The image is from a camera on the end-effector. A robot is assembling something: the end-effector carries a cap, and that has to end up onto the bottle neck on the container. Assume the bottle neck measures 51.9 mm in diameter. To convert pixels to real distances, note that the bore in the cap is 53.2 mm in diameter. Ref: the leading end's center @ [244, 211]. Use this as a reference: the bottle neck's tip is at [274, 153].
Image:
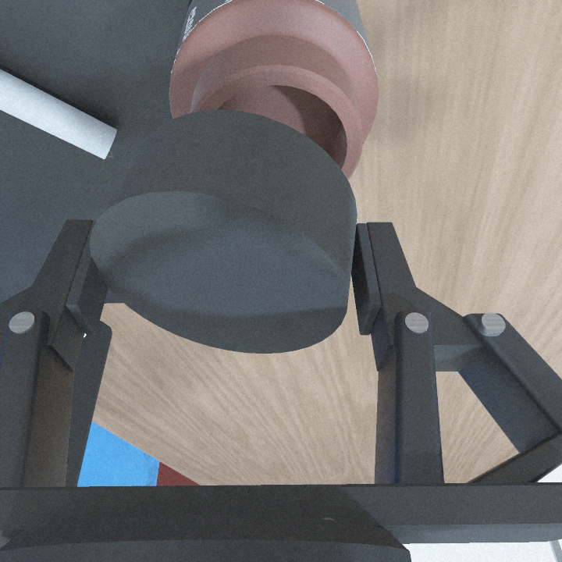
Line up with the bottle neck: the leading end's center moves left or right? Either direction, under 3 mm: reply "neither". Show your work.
Leading end at [244, 211], bottle neck at [274, 153]
Gap along the axis ≈ 24.7 mm
Pushed straight on, it lands at [246, 151]
Its miss has a component of 27.9 px left
Scale that way ≈ 3.4 px/mm
Offset = 27.9 / 3.4 = 8.2 mm
So: right

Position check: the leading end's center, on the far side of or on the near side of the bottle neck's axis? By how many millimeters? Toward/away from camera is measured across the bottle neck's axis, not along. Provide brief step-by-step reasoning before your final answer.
Leading end at [244, 211], bottle neck at [274, 153]
Gap along the axis ≈ 24.7 mm
Pushed straight on, it lands at [246, 151]
Its miss has a component of 1.7 px to the near side
Scale that way ≈ 2.82 px/mm
Offset = 1.7 / 2.82 = 0.6 mm
So: near side, 0.6 mm

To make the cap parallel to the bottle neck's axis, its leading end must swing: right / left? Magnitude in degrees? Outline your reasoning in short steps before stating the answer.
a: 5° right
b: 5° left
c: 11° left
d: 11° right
Leading end at [244, 211]
20 mm back along its center line: [224, 271]
If it were straight, that would be at [241, 273]
The difference has a component of 17.0 px left
At about 4.33 px/mm, that's 17.0 / 4.33 = 3.9 mm
Its rear end leans asin(3.9 / 20) = 11° that way, so its leading end points right
So: c
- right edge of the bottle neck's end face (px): [358, 156]
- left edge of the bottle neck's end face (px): [190, 151]
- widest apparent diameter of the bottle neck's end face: 170 px
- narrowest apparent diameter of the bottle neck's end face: 142 px
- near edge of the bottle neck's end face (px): [278, 71]
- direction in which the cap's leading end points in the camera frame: [0.18, -0.79, 0.58]
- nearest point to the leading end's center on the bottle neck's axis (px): [275, 214]
